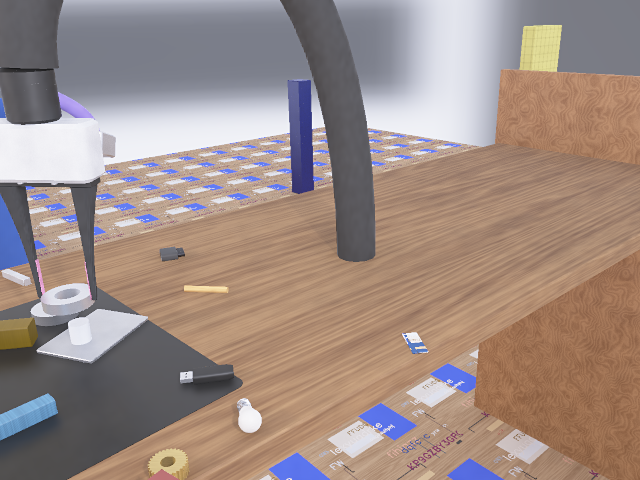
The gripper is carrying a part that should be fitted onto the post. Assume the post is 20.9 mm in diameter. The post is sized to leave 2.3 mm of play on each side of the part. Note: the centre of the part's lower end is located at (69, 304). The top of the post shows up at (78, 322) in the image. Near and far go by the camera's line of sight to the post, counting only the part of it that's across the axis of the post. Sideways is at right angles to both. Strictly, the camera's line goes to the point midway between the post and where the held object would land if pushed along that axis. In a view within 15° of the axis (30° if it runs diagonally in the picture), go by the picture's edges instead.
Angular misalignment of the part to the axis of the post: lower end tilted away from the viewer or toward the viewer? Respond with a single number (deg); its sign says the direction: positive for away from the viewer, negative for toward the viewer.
0

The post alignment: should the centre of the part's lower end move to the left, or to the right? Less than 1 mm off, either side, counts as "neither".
Right

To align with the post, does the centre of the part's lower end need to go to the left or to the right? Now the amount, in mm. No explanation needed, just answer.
Right, 5.1 mm
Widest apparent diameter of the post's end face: 21 px
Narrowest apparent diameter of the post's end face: 8 px
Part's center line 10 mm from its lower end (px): (67, 295)
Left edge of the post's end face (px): (67, 324)
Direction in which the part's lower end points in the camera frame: [0.04, 0.94, 0.35]
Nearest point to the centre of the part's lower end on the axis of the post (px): (74, 303)
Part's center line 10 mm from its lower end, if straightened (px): (67, 295)
